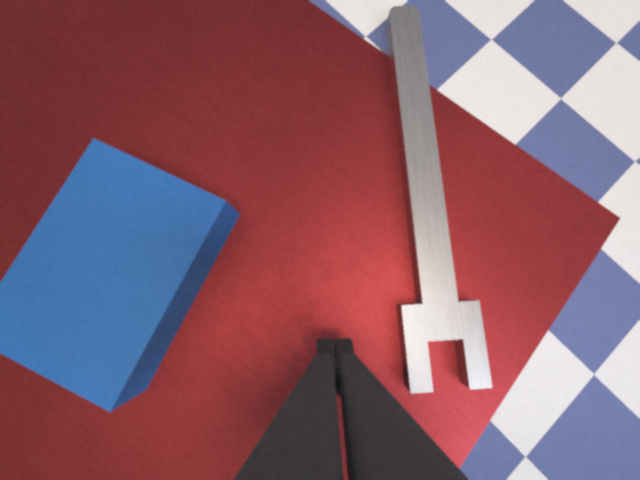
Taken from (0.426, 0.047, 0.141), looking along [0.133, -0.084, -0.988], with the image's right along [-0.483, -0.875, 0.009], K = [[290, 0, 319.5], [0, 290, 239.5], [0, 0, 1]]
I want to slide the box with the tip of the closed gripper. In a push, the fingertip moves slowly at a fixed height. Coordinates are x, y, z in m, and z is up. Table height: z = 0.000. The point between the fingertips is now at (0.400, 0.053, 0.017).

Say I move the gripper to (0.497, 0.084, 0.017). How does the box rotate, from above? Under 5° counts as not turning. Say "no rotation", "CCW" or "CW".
CCW

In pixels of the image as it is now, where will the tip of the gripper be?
(166, 183)
